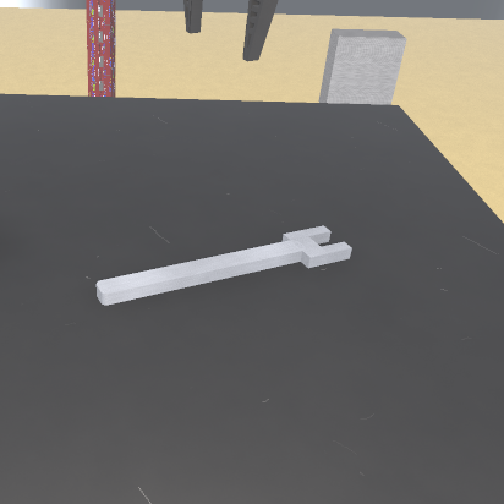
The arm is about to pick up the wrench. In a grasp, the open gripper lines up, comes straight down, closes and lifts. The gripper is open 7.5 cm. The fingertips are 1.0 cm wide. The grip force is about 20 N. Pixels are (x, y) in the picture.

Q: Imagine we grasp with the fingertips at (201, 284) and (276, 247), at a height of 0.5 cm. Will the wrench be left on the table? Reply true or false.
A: true
